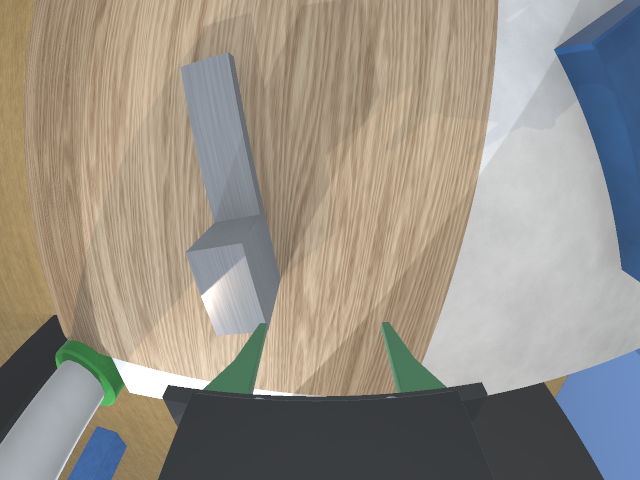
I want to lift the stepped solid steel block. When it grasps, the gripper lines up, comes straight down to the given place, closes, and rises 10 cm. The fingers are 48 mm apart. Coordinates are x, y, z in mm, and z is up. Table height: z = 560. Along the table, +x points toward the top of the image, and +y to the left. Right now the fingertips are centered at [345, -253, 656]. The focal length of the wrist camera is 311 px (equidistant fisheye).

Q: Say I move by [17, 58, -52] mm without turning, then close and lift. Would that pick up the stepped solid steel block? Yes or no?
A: Yes

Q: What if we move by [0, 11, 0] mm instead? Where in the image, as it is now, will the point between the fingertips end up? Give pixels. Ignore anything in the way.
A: [297, 326]

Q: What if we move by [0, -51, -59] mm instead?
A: [409, 264]
